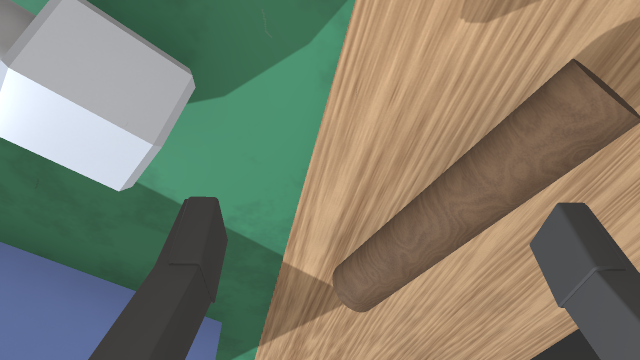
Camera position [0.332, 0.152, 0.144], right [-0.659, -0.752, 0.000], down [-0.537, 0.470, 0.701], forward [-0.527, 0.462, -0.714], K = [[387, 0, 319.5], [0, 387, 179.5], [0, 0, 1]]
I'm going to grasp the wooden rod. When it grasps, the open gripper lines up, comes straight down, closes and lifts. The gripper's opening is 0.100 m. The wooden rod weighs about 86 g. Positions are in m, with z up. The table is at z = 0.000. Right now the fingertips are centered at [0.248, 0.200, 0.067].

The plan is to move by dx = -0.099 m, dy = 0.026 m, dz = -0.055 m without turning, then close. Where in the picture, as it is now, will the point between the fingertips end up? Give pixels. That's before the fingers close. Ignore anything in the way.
[432, 249]

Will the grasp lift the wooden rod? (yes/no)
yes
